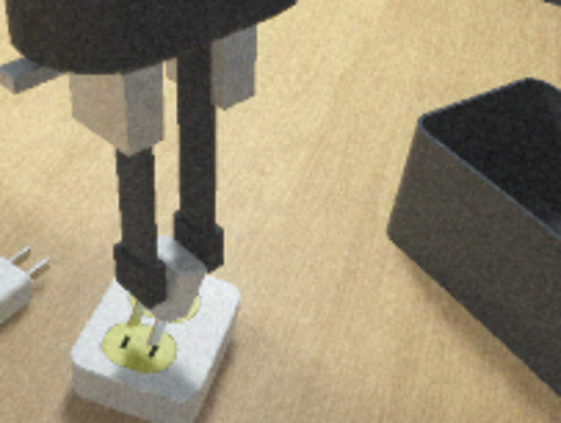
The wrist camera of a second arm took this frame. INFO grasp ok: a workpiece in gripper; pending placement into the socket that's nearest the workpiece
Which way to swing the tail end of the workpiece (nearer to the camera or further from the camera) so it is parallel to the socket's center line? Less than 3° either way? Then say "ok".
Nearer
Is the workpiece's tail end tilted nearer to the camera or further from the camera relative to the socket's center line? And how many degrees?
Further, 14.6°
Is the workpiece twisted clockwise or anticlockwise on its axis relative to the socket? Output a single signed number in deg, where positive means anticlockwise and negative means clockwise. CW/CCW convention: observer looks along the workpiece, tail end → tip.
-29.4
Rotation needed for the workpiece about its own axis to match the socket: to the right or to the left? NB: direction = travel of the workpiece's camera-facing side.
Right
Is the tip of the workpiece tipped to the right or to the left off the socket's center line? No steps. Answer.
Left
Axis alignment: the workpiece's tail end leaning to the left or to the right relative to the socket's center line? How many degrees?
Right, 15.7°
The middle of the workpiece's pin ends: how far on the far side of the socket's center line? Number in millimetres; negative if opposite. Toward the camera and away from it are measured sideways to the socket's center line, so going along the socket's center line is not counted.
-0.3
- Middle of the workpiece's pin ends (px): (141, 335)
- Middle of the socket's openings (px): (139, 346)
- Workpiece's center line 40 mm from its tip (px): (174, 256)
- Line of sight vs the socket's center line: 40.0°
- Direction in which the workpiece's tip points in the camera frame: [-0.31, 0.86, 0.41]
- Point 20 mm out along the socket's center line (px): (141, 314)
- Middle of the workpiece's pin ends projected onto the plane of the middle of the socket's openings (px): (141, 347)
